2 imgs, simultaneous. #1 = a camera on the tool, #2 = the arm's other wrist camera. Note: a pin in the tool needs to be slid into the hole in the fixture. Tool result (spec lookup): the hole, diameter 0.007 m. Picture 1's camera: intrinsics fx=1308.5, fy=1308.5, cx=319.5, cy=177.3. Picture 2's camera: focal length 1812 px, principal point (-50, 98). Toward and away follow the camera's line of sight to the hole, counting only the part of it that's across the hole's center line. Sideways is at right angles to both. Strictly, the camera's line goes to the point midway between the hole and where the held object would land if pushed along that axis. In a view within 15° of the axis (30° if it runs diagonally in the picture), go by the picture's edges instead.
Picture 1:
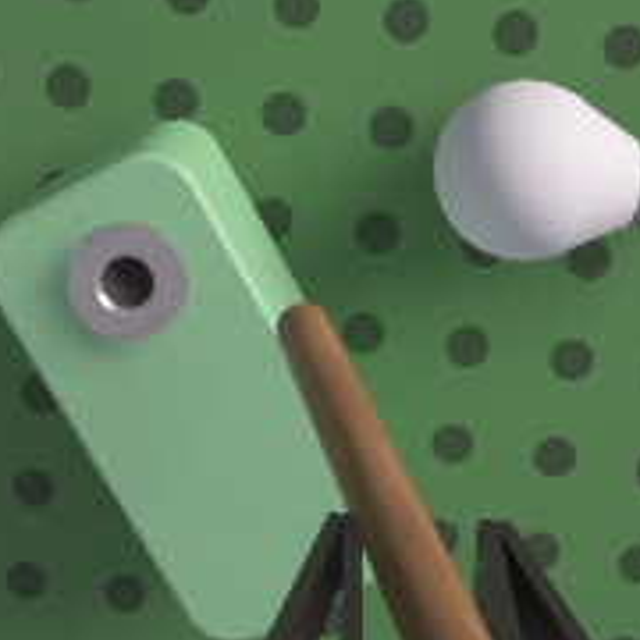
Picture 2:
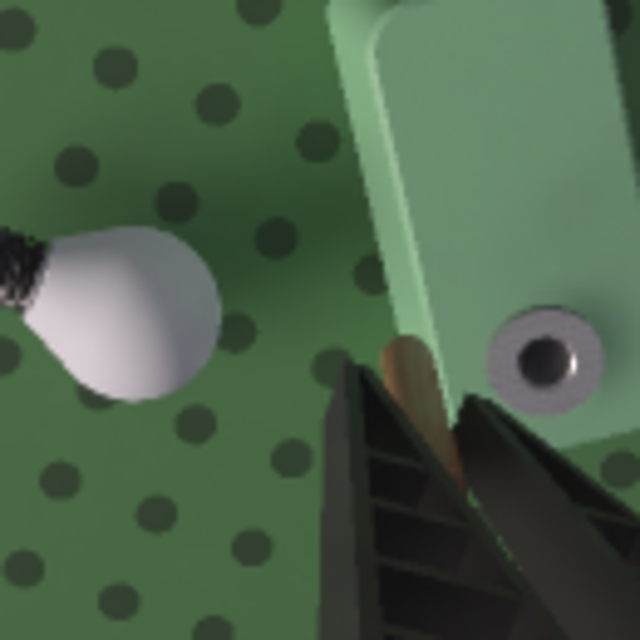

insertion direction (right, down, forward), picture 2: [0.01, -0.24, 0.97]
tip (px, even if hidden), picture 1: (301, 326)
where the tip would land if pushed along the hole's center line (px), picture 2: (383, 319)
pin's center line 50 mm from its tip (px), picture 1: (419, 582)
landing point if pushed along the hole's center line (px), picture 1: (305, 292)
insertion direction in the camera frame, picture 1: [0.02, -0.20, 0.98]
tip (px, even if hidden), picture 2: (407, 359)

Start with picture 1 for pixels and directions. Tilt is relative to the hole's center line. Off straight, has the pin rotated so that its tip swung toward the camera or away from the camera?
Toward the camera

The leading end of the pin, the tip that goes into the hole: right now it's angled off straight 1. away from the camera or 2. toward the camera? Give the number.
2
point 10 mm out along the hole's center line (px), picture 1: (112, 307)
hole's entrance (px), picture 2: (546, 364)
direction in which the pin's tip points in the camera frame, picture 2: [0.21, -0.06, 0.98]
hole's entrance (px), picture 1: (126, 283)

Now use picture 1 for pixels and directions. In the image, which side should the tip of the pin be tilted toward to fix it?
Right
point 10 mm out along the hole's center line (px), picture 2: (570, 393)

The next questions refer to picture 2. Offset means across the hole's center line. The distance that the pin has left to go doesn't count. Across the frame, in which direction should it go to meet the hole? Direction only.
right

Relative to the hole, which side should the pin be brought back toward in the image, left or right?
Right

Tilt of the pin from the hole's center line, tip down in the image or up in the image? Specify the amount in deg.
down, 10 degrees

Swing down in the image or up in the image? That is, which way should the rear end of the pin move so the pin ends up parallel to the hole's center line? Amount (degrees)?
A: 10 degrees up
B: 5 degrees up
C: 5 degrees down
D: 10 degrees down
D
